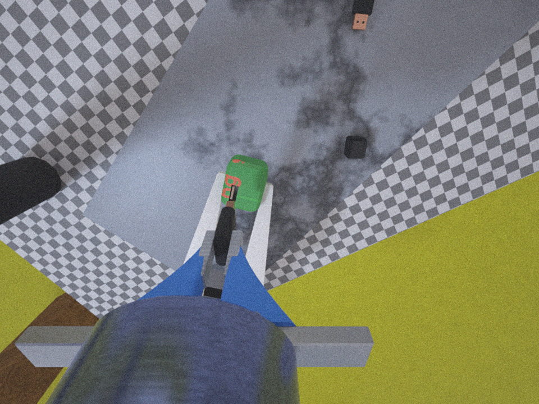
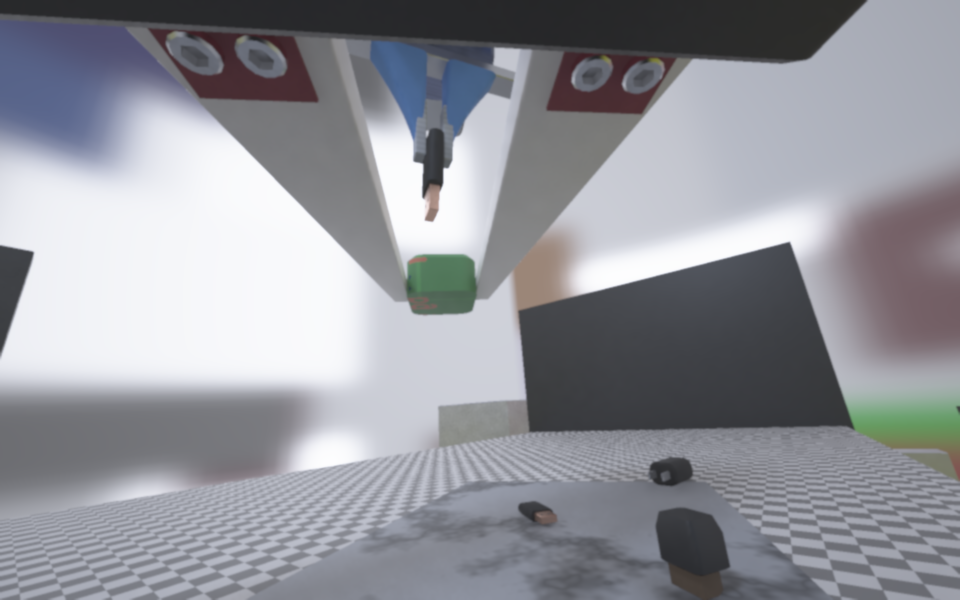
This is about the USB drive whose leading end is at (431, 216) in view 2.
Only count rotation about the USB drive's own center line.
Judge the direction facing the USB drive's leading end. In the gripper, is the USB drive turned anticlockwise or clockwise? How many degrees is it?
0°

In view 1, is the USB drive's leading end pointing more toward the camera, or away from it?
away
